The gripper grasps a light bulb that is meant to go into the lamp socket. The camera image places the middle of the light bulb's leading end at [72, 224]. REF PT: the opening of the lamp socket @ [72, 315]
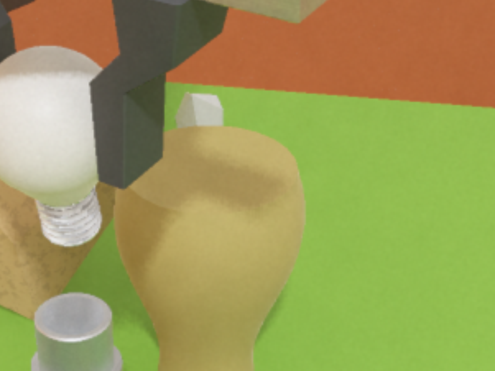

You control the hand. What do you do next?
Tilt the light bulb's tail end 6° right and 15° away from the camera, pivoting on its leading end. Move the light bulb 1.4 mm left and 4.9 mm towards the camera. Then guide it straight in.
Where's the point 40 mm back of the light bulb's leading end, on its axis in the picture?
[42, 93]
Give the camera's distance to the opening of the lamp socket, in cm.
26.3 cm
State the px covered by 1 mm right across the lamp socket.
4.2
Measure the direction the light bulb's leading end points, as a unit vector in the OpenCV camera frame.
[0.10, 0.59, 0.80]
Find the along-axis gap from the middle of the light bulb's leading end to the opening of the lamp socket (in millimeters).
22.5 mm
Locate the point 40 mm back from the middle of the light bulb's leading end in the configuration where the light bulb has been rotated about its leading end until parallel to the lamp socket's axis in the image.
[60, 63]
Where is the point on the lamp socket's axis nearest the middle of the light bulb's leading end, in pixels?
[66, 237]
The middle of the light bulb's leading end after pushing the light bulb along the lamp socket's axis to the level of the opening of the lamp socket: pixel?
[77, 302]
